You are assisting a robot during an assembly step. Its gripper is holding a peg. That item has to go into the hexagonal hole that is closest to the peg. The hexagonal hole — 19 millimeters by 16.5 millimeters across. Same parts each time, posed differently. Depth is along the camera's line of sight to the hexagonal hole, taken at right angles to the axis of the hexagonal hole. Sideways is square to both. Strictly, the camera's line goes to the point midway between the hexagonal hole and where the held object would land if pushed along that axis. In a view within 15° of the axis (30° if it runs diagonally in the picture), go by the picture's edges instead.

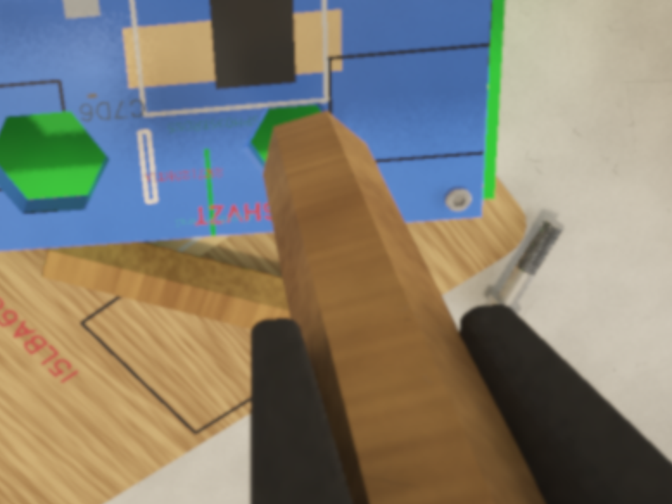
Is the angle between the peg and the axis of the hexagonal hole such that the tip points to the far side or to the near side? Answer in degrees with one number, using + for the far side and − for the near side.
+2
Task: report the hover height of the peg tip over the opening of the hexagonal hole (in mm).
20.9 mm

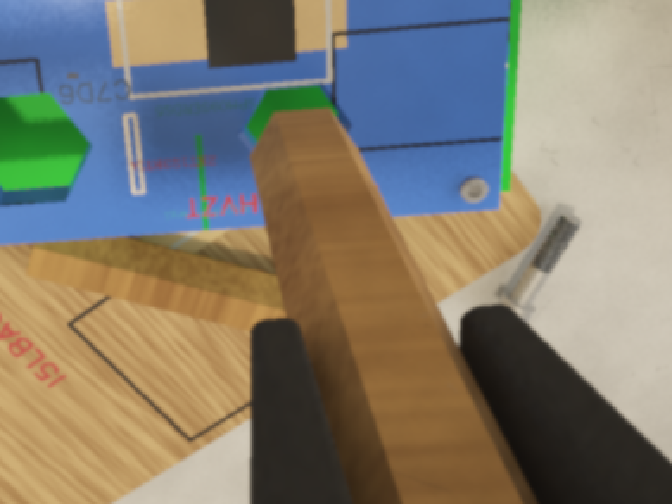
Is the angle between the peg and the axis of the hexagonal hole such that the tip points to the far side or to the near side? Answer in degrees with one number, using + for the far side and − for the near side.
0
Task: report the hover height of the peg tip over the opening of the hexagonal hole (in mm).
9.0 mm

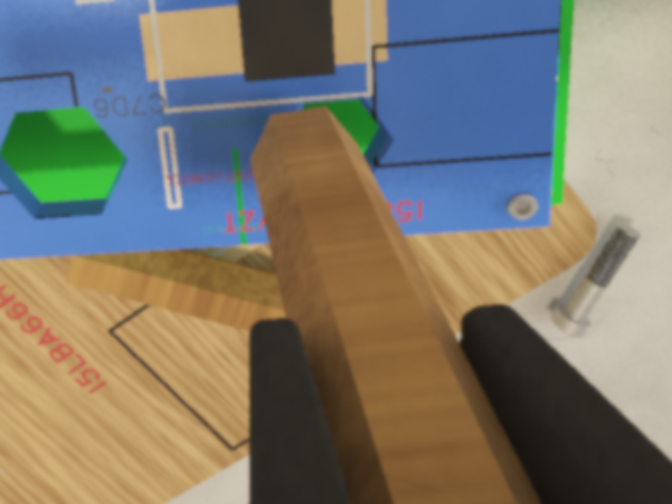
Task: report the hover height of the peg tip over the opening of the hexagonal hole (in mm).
5.6 mm
